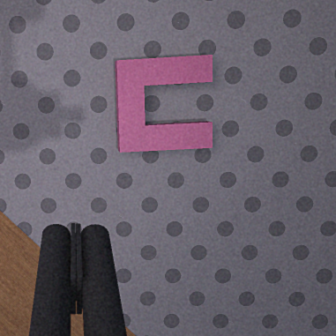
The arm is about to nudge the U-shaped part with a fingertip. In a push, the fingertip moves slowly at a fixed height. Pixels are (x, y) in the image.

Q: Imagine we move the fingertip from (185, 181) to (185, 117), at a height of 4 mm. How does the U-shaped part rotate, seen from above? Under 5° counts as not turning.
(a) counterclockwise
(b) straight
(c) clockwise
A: a

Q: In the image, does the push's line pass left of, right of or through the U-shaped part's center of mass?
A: Right of it

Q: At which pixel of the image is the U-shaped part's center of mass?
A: (157, 104)

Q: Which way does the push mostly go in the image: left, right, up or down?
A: up
